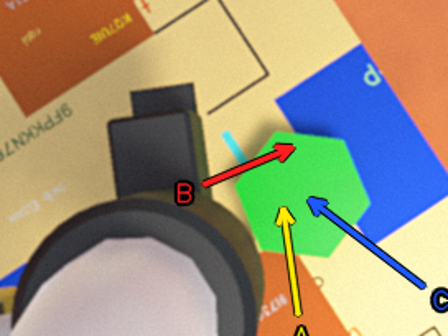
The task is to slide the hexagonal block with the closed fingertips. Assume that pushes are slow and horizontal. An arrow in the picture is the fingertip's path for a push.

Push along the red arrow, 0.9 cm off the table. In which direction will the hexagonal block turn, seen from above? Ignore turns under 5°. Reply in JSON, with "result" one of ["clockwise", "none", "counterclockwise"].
{"result": "clockwise"}
